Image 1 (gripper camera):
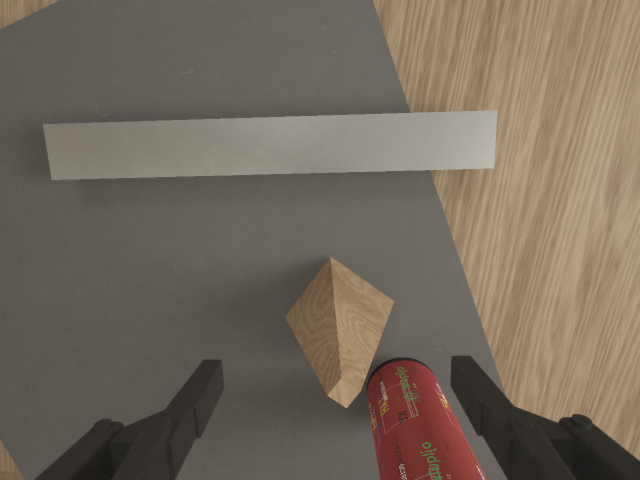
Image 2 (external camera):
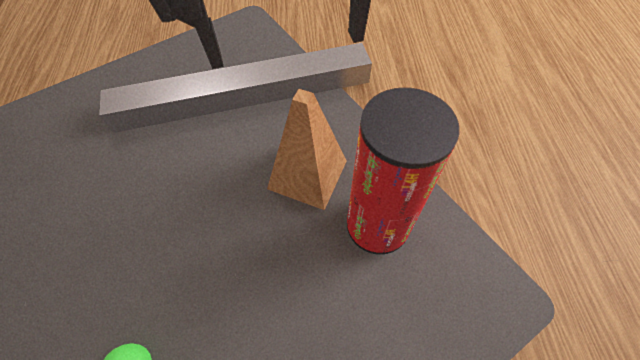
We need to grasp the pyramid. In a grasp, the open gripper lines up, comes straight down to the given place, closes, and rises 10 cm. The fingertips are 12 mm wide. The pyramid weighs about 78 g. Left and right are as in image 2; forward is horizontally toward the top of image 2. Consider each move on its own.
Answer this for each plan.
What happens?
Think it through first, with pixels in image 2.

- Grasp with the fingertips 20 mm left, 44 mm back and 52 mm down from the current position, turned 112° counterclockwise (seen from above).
Open fingertips: [232, 111] and [298, 189]
Their height above the table: 73 mm
Way in: clear.
Between the pads: nothing. They close 15 mm to the side of it.
Answer: The fingers miss it, and close on air.

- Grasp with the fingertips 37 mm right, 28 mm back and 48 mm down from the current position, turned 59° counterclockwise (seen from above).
Open fingertips: [326, 176] and [355, 86]
Their height above the table: 76 mm
Way in: clear.
Between the pads: nothing. They close 10 mm to the side of it.
Answer: The fingers miss it, and close on air.

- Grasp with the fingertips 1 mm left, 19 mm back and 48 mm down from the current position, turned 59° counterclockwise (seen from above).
Open fingertips: [271, 164] and [307, 77]
Their height above the table: 77 mm
Way in: clear.
The fingers overlap it by 26 mm from their tips.
Width at the pads: 22 mm
Once gripped, the pads press on it about 15° from head-on.
Weight: about 78 g
Center of mass: [306, 155], 8 mm horizontally from the middle of where it's gripped
The pads can hold that.
Answer: It's held firmly, and lifts cleanly.

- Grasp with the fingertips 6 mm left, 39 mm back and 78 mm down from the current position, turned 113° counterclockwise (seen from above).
Open fingertips: [255, 129] and [319, 201]
Their height above the table: 46 mm
Way in: clear.
The fingers overlap it by 23 mm from their tips.
They only catch its edge, so the first finger pushes it aside.
Answer: A finger catches its edge, and pushes it aside.

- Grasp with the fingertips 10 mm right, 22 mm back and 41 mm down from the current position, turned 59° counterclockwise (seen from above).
Open fingertips: [285, 162] and [320, 73]
Their height above the table: 83 mm
Way in: clear.
The fingers overlap it by 19 mm from their tips.
Width at the pads: 20 mm
Once gripped, the pads press on it about 15° from head-on.
Weight: about 78 g
Center of mass: [306, 155], 1 mm horizontally from the middle of where it's gripped
The pads can hold that.
Answer: It's held firmly, and lifts cleanly.
